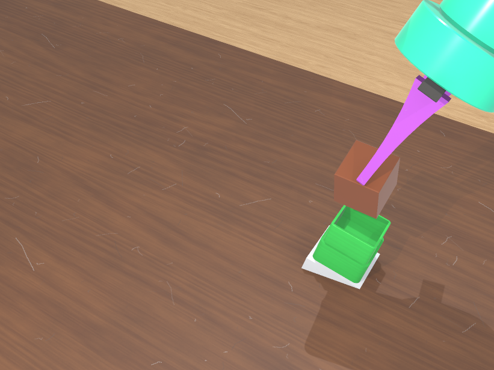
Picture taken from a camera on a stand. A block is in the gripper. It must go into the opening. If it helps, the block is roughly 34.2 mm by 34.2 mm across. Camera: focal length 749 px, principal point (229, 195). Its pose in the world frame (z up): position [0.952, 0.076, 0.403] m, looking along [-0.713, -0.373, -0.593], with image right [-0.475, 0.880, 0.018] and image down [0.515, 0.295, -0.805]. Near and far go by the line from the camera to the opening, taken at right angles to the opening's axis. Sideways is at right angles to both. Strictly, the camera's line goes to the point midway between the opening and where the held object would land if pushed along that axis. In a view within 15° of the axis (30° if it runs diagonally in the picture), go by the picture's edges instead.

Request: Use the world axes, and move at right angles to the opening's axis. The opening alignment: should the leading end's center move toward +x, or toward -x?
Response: -x

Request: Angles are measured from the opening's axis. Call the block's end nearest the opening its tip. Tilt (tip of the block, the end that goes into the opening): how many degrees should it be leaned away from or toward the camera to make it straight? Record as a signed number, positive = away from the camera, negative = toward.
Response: -21°

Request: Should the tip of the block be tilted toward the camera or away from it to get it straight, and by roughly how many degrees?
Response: Toward the camera, 21°

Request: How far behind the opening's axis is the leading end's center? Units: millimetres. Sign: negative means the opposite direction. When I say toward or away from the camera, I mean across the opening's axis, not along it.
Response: -5.3

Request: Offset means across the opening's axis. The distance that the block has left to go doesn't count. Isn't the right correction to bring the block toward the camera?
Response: No

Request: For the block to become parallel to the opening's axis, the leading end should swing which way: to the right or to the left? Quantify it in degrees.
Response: left, 12 degrees

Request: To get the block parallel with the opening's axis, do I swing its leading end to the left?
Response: yes

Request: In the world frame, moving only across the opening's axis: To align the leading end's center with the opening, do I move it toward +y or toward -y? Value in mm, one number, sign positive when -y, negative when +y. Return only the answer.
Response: -7.5

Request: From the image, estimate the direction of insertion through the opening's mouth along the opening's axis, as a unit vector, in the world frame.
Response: [0.00, -0.26, -0.97]

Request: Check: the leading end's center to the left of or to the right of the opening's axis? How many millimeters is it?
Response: left, 8.1 mm

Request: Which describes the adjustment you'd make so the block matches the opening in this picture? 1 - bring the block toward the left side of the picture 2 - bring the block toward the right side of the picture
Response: 2

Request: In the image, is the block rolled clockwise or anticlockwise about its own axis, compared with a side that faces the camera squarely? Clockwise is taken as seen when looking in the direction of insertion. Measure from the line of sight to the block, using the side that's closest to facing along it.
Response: clockwise

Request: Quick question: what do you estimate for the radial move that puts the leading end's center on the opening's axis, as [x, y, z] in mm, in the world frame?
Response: [-5.8, 7.5, -2.0]
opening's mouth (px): (361, 222)
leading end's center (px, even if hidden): (365, 192)
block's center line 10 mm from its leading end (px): (365, 185)
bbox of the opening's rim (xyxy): [333, 199, 389, 246]
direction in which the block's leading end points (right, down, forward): [0.11, 0.54, 0.83]
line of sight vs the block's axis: 33 degrees
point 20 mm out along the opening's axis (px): (371, 204)
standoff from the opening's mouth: 31.6 mm
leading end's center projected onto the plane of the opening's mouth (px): (350, 221)
